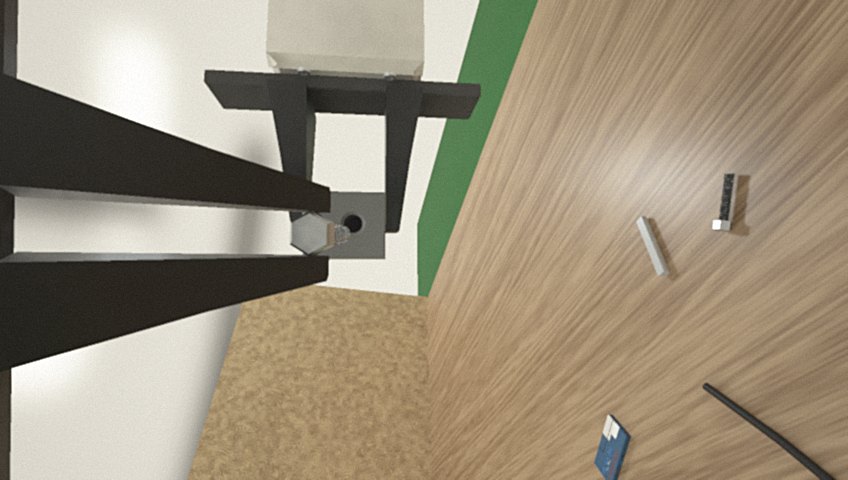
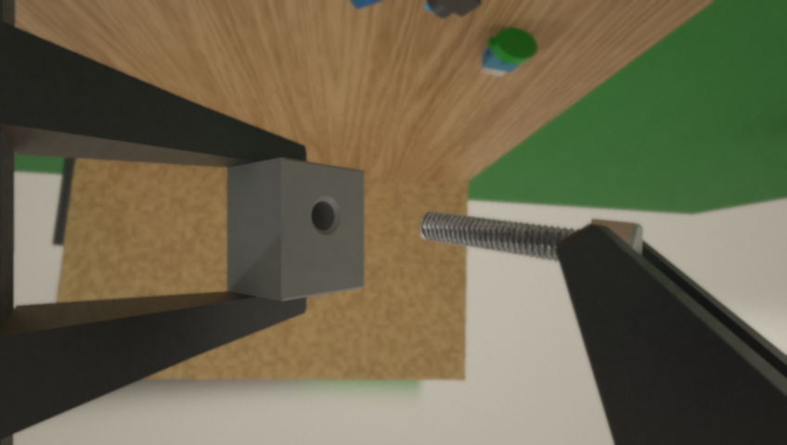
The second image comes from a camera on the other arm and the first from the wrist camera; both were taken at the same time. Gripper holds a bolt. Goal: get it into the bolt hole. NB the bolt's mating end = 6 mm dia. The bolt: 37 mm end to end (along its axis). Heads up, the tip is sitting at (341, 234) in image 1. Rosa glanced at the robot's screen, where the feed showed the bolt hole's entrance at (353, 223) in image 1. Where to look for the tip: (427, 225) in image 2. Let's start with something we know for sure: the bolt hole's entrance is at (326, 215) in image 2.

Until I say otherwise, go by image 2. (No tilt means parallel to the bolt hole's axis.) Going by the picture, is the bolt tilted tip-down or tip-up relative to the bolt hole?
tip-up
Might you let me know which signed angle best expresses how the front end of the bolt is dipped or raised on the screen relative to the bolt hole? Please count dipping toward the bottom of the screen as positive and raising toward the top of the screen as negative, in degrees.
-7°
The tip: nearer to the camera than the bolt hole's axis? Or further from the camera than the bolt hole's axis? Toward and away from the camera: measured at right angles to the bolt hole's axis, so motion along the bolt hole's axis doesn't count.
Further
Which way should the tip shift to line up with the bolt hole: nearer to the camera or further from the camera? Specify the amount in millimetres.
4.1 mm nearer
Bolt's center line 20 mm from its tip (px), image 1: (326, 234)
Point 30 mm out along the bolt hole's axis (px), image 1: (348, 221)
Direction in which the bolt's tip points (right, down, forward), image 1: [0.01, -0.02, 1.00]
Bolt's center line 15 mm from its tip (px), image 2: (495, 235)
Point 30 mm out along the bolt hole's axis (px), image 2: (430, 212)
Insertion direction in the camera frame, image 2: [-0.77, 0.01, 0.64]
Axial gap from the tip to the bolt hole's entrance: 26.4 mm
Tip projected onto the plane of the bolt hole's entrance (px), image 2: (339, 226)
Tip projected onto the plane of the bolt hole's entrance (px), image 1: (346, 234)
